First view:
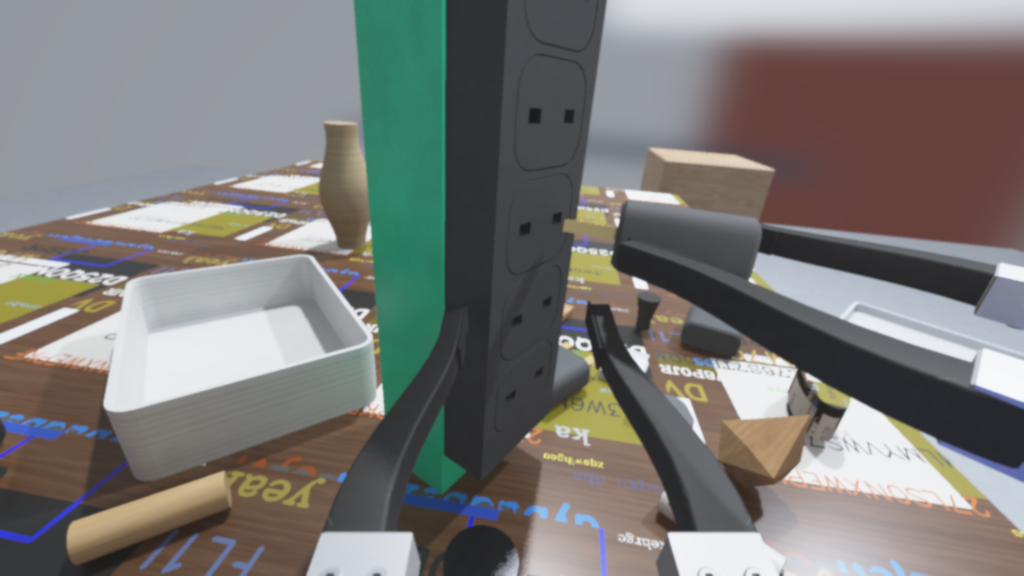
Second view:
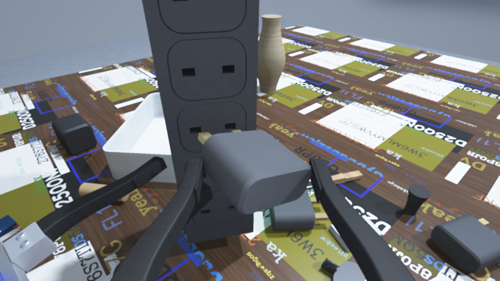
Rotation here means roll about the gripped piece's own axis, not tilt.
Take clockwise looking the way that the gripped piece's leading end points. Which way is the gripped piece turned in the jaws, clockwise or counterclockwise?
clockwise

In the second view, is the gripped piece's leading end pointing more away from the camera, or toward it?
away
